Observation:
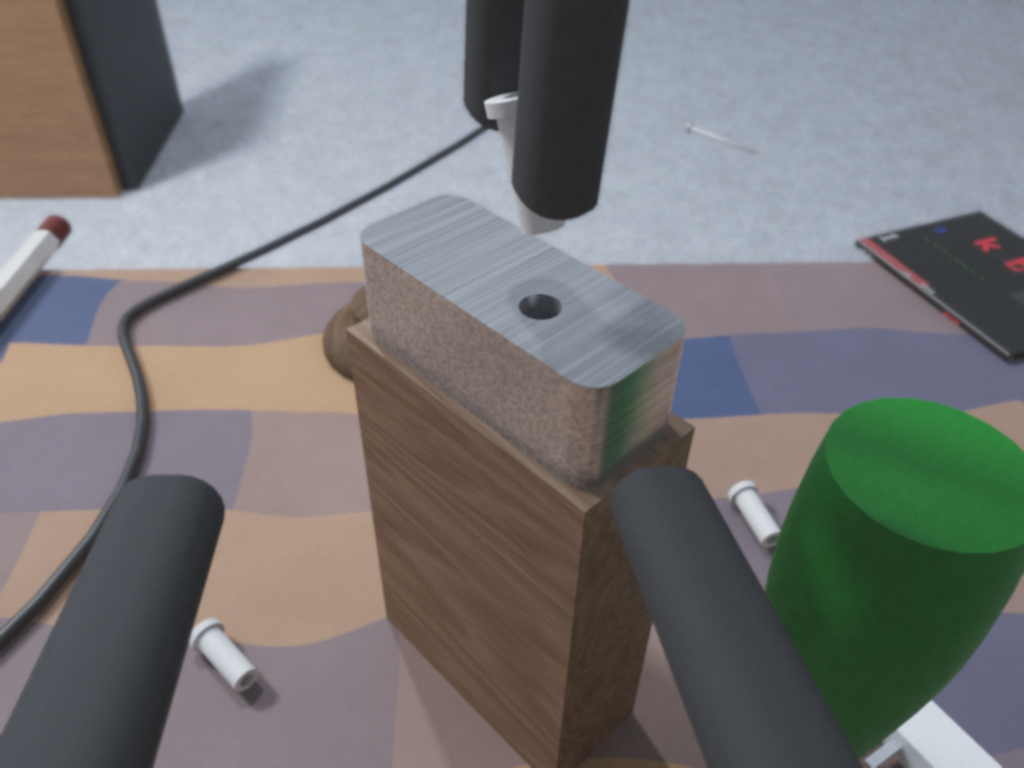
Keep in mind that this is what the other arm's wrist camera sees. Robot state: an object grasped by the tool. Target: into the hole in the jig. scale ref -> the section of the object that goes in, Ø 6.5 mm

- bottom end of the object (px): (543,227)
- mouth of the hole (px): (540,306)
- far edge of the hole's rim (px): (541,294)
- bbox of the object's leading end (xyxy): [521, 220, 565, 235]
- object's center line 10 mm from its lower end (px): (529,158)
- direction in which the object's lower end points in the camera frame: [0.21, 0.88, 0.42]
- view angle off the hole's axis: 54 degrees
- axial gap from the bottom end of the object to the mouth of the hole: 14.0 mm
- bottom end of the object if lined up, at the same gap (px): (544,227)
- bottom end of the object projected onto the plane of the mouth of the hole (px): (539,306)

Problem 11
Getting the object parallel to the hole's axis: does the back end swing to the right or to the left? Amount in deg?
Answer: 14 degrees right

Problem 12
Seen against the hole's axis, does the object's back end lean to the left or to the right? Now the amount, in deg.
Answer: 14 degrees left

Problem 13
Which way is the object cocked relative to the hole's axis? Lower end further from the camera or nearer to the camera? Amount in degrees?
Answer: 15 degrees nearer

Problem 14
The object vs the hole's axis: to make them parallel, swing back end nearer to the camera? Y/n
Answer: yes
